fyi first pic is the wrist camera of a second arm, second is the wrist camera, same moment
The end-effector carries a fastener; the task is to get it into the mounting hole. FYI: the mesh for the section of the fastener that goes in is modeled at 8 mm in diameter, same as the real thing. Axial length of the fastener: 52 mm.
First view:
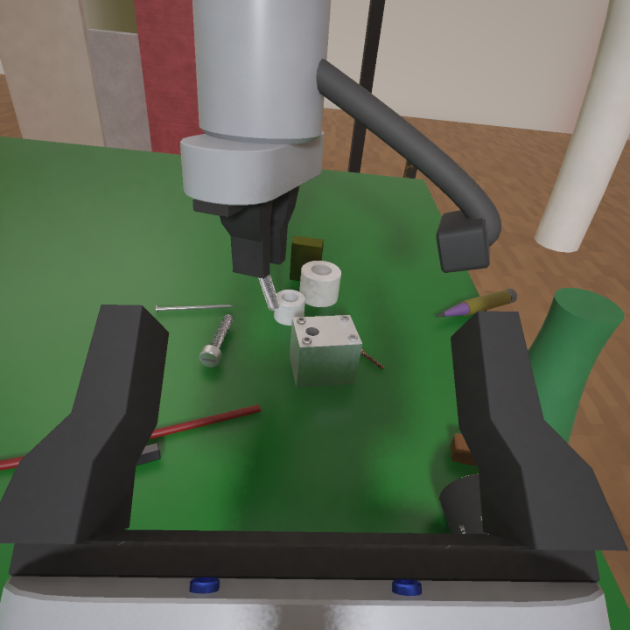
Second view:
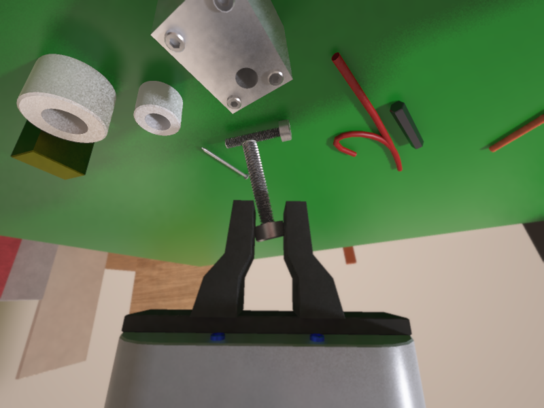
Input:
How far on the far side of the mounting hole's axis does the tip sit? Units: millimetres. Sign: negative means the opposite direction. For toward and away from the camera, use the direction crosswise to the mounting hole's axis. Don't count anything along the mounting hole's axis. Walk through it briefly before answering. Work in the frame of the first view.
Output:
The first view: tip at (274, 307), mounting hole at (312, 331)
The second view: tip at (249, 142), mounting hole at (246, 78)
Let g be the gap along the axis, d the offset away from the first view's camera, and s the offset to the right in the first view
s ≈ -27.4 mm
In the first view it looks 13.8 mm out along the axis: 0.79 g + 0.61 d + 0.03 s = 13.8
In the second view it looks -0.5 mm across the axis (right is positive): -0.92 d - 0.38 s = -0.5
Solving: g = 9.4 mm, d = 11.9 mm
=> 11.9

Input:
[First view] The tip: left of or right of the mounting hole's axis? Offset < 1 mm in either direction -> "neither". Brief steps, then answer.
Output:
Tip at (274, 307), mounting hole at (312, 331)
Gap along the axis ≈ 9.5 mm
Pushed straight in, it lands at (273, 318)
Its miss has a component of 39.5 px left
Scale that way ≈ 1.44 px/mm
Offset = 39.5 / 1.44 = 27.4 mm
=> Left

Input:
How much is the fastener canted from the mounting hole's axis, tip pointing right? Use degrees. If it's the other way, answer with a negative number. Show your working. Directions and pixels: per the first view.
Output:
Tip at (274, 307)
20 mm back along its center line: (266, 284)
If it were straight, that would be at (275, 282)
The difference has a component of 8.4 px left
At about 1.51 px/mm, that's 8.4 / 1.51 = 5.6 mm
Its back end leans asin(5.6 / 20) = 16° that way, so its tip points right
=> 16

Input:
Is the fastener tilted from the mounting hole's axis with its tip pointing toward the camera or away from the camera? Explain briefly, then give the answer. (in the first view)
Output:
Tip at (274, 307)
20 mm back along its center line: (266, 284)
If it were straight, that would be at (275, 282)
The difference has a component of 1.0 px toward the camera
At about 0.8 px/mm, that's 1.0 / 0.8 = 1.2 mm
Its back end leans asin(1.2 / 20) = 3° that way, so its tip points away from the camera
=> Away
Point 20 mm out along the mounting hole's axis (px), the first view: (315, 307)
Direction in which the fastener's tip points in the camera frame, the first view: [0.19, 0.76, 0.62]
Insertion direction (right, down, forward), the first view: [-0.09, 0.81, 0.58]
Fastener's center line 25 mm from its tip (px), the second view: (259, 187)
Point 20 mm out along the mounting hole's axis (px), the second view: (248, 114)
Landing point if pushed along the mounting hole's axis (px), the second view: (248, 128)
